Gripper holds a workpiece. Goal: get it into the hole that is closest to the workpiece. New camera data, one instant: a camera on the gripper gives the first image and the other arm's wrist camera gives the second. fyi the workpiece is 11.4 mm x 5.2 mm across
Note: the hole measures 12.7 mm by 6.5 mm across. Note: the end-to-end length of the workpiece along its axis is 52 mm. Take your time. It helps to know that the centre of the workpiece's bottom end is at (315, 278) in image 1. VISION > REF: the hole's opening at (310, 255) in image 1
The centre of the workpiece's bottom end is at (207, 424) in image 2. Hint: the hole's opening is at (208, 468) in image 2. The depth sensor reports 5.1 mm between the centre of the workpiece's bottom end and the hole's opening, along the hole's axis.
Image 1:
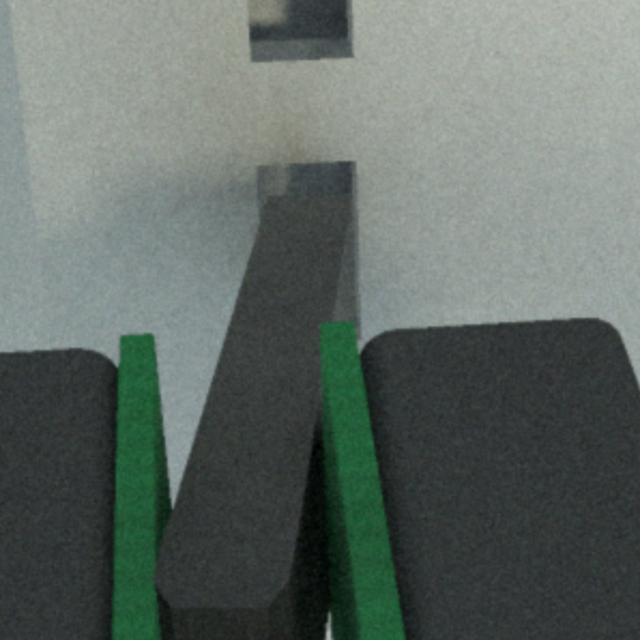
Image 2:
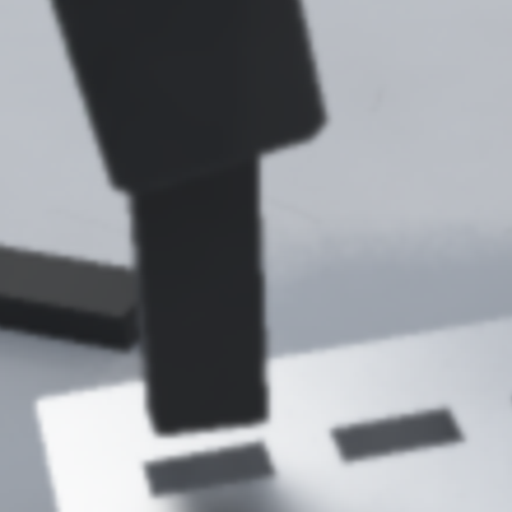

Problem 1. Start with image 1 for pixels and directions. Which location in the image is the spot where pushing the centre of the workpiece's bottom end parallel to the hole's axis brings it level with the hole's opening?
(310, 249)
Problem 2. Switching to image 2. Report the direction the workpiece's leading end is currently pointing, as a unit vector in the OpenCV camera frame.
[0.03, 0.81, 0.58]
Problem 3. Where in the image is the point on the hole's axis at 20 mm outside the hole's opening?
(188, 289)
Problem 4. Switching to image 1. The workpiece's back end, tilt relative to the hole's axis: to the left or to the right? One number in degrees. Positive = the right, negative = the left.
-7
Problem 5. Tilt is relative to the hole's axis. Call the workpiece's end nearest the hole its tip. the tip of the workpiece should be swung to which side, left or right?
left
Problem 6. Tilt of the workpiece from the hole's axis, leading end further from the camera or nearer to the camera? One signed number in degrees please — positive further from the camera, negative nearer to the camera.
4
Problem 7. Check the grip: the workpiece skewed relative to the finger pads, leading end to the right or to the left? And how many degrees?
Right, 7°
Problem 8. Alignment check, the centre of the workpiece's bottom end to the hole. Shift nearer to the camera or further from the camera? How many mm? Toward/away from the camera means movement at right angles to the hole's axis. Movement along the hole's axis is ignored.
0 mm
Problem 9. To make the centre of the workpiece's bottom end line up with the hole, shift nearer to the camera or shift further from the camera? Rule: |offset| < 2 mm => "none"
none
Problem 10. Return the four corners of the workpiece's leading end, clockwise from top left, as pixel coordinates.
(283, 204), (340, 203), (345, 350), (290, 350)
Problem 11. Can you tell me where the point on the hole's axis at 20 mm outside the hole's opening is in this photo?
(332, 384)
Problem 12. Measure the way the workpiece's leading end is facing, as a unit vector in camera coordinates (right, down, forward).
[0.03, -0.46, 0.89]
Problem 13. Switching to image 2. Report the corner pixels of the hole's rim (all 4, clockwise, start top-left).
(140, 461), (264, 439), (277, 475), (151, 498)
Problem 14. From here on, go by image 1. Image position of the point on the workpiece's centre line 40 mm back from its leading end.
(257, 570)
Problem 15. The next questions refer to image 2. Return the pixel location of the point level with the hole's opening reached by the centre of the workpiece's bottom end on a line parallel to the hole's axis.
(212, 467)
